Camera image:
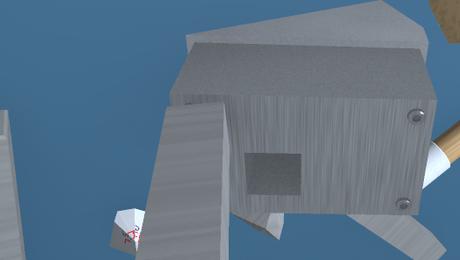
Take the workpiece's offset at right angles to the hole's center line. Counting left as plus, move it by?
-24.3 mm
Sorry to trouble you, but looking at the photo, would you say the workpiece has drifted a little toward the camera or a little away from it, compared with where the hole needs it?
toward
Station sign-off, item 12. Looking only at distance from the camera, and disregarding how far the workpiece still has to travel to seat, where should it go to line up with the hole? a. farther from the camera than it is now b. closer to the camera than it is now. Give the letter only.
a
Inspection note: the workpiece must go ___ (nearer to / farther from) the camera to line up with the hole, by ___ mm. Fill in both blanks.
Farther from, 16.5 mm
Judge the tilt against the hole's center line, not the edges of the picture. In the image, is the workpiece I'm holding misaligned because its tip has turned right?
No
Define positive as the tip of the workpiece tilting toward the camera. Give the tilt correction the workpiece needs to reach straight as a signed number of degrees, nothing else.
4
